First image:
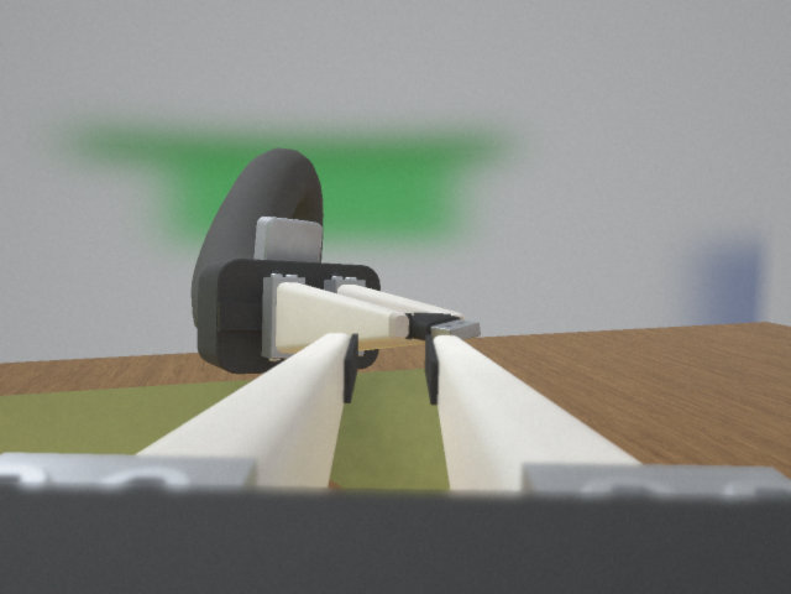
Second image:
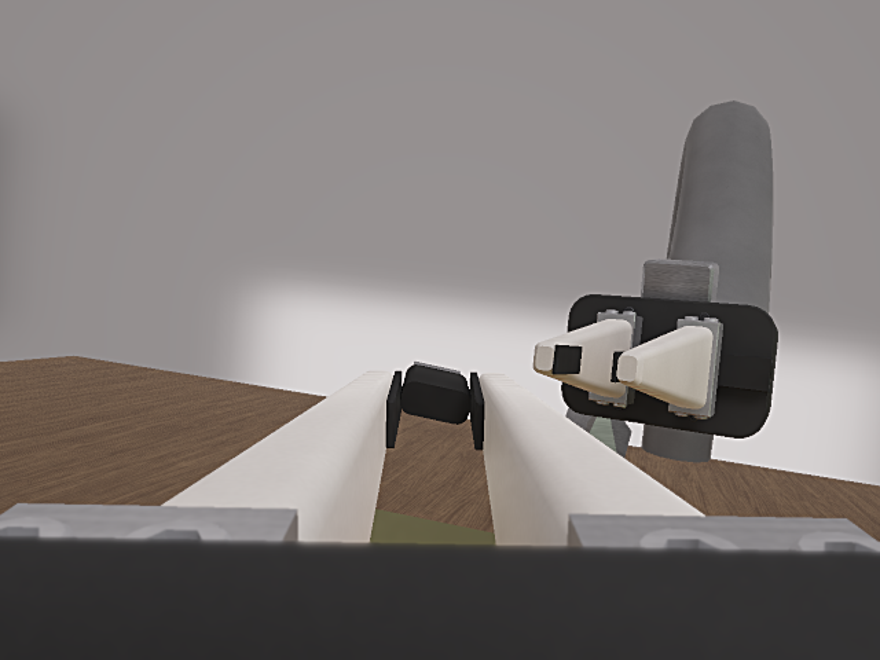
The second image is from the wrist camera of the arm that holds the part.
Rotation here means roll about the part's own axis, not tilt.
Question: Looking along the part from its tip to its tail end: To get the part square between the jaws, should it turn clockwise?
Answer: Yes
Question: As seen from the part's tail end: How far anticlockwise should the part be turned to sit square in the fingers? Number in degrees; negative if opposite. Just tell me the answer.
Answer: +11.5
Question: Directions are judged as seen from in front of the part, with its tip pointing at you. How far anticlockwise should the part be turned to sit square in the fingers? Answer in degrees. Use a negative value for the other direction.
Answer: -11.5
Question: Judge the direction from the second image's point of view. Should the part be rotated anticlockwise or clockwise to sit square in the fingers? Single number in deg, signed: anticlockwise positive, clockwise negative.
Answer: +11.5
